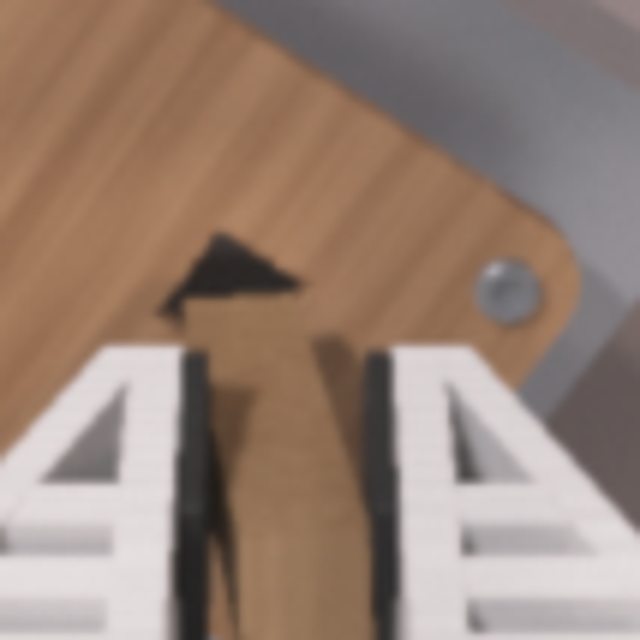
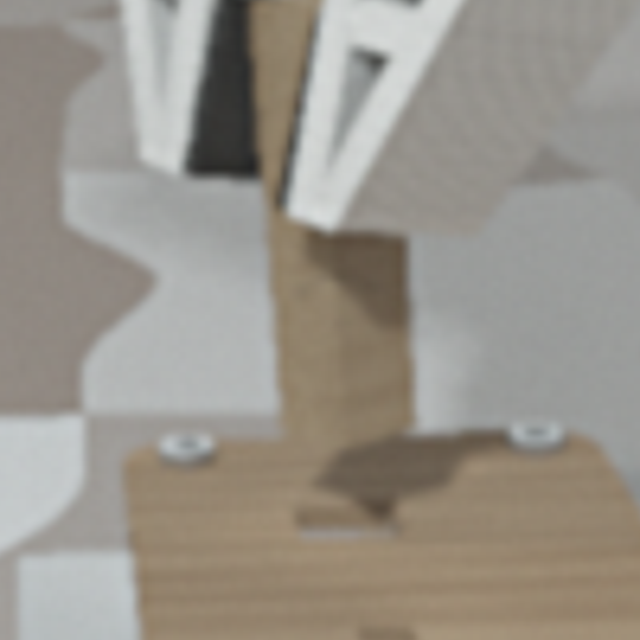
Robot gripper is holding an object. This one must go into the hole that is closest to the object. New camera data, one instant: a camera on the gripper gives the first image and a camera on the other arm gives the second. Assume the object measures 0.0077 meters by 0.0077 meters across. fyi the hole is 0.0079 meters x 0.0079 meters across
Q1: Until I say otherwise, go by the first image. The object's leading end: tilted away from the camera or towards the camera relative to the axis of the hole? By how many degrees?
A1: away, 1 deg
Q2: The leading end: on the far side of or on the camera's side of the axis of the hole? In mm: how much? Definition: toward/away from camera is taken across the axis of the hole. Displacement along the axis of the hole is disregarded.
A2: 0 mm
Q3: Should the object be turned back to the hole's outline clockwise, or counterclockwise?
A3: clockwise
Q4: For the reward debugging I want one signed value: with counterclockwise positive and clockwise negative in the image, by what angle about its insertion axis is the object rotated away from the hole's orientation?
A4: 36°
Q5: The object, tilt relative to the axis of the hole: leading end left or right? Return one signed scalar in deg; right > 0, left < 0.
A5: -3
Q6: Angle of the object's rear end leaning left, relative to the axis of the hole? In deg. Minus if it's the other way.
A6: -3
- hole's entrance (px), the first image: (233, 303)
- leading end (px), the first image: (239, 348)
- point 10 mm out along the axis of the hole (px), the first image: (241, 364)
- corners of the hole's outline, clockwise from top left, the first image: (220, 233), (309, 289), (246, 372), (158, 317)
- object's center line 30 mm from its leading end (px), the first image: (296, 559)
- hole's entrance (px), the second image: (348, 517)
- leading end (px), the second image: (348, 429)
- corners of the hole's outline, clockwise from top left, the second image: (294, 503), (392, 499), (404, 532), (303, 536)
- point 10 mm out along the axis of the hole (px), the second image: (348, 398)
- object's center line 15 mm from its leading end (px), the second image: (337, 244)
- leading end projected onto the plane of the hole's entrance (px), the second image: (348, 517)
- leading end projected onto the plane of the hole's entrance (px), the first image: (233, 303)
